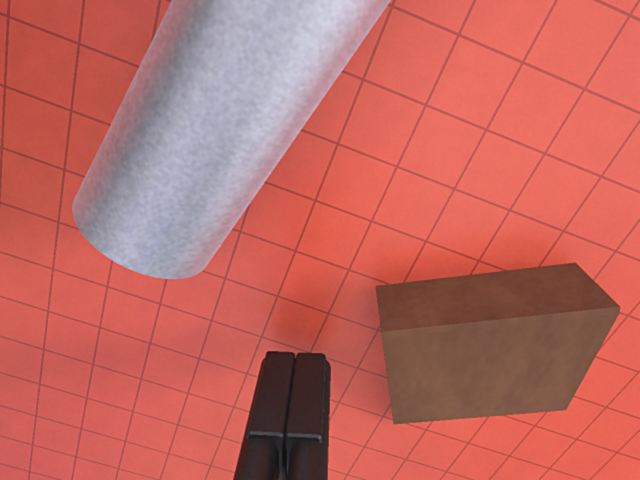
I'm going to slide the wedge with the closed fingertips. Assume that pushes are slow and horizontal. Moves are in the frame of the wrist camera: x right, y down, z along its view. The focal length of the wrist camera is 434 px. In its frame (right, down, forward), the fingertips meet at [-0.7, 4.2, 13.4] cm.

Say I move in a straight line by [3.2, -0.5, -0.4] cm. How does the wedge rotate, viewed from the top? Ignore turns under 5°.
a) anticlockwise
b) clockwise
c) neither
c

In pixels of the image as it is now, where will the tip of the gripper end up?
[402, 364]

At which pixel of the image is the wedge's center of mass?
[481, 346]

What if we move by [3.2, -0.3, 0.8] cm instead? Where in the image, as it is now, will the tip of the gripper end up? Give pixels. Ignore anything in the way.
[396, 359]
